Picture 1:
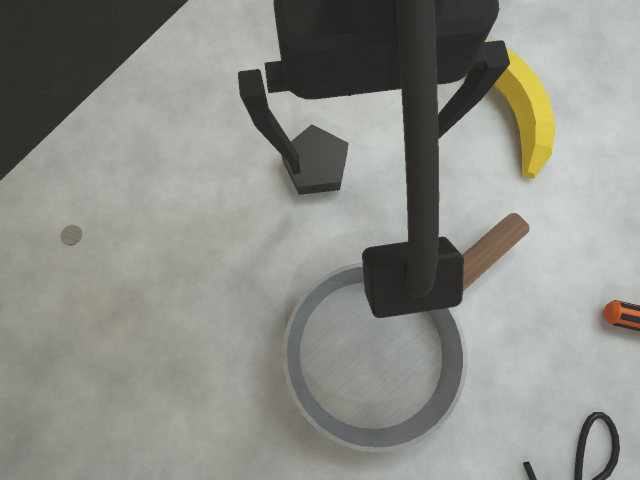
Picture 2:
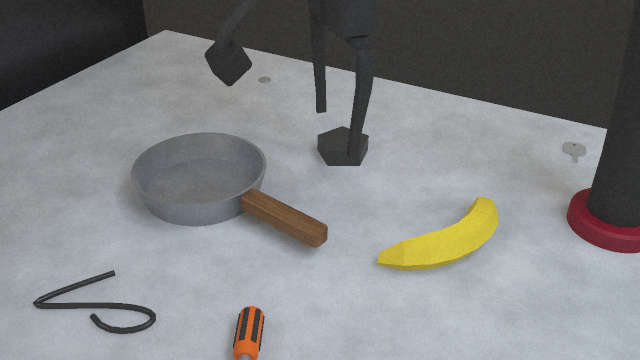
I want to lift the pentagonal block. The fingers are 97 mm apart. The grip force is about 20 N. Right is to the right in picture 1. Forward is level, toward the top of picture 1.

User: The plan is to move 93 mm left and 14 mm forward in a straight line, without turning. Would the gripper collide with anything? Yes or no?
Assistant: No
